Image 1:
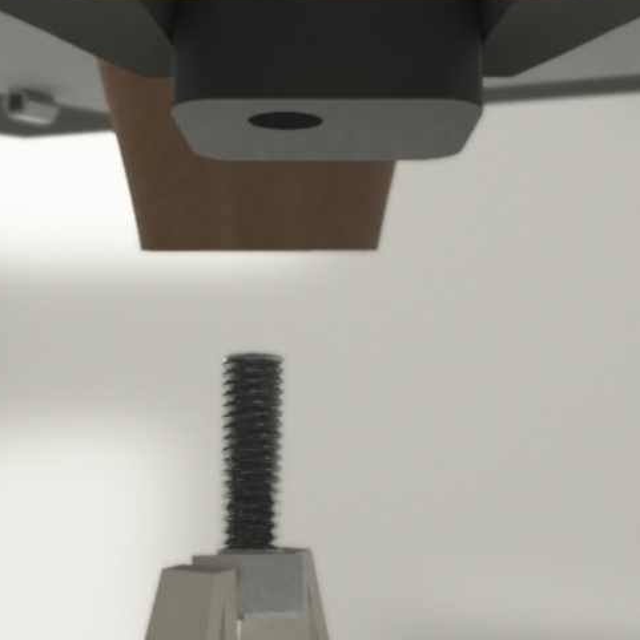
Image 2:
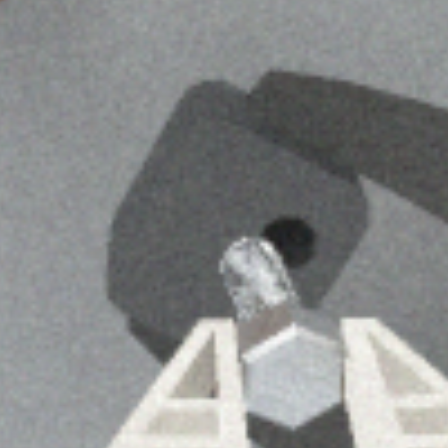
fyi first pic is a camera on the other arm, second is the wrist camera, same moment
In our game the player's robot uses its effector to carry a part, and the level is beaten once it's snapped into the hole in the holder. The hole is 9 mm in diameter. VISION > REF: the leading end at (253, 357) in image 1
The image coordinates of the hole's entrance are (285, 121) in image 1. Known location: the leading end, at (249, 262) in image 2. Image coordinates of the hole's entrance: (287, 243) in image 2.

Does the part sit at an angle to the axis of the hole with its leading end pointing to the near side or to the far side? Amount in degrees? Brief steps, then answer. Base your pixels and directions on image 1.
Leading end at (253, 357)
20 mm back along its center line: (250, 530)
If it were straight, that would be at (251, 528)
The difference has a component of 3.2 px to the near side
At about 1.12 px/mm, that's 3.2 / 1.12 = 2.9 mm
Its tail end leans asin(2.9 / 20) = 8° that way, so its leading end points to the far side
Final answer: far side, 8 degrees
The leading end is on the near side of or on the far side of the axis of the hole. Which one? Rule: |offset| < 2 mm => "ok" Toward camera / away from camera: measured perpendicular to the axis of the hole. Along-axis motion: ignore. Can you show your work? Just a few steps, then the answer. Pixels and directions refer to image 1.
Image 1: leading end at (253, 357), hole at (285, 121)
Image 2: leading end at (249, 262), hole at (287, 243)
Let g be the gap along the axis, d the offset away from image 1's camera, and s the offset to the right in image 1
s ≈ -3.5 mm
In image 1 it looks 29.2 mm out along the axis: 0.97 g + 0.25 d = 29.2
In image 2 it looks 1.5 mm out along the axis: 0.4 g - 0.64 d + 0.66 s = 1.5
Solving: g = 27.2 mm, d = 11.1 mm
Final answer: far side
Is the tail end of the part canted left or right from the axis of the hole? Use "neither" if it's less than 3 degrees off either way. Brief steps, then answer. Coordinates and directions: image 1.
Leading end at (253, 357)
20 mm back along its center line: (250, 530)
If it were straight, that would be at (251, 528)
The difference has a component of 0.6 px left
At about 8.53 px/mm, that's 0.6 / 8.53 = 0.1 mm
Its tail end leans asin(0.1 / 20) = 0° that way
Final answer: neither
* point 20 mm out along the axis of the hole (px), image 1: (284, 290)
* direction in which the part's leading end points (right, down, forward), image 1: [0.00, -0.94, 0.35]
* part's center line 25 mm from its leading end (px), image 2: (287, 361)
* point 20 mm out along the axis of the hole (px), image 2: (299, 298)
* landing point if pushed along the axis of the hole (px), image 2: (239, 189)
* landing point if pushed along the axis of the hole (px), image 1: (256, 141)
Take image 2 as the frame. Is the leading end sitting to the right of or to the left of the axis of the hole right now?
left
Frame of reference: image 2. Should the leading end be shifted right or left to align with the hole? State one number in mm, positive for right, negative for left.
5.9
